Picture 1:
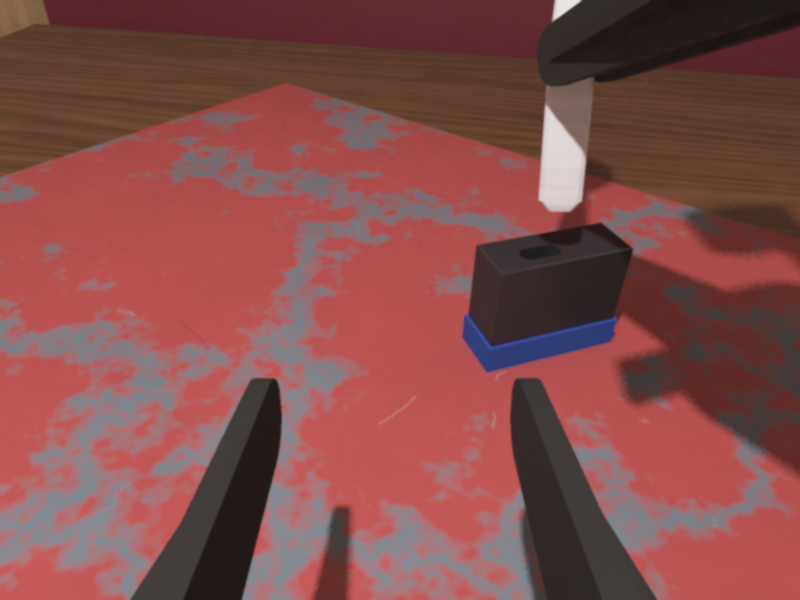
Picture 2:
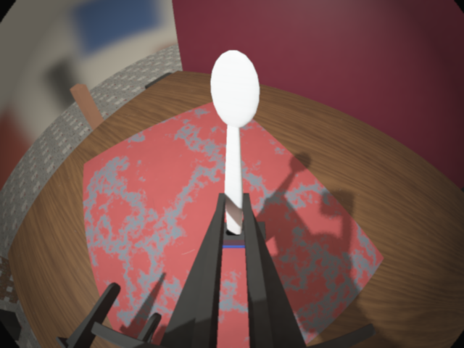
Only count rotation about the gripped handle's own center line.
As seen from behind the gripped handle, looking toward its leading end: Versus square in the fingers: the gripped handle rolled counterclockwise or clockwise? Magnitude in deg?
clockwise, 30.5°
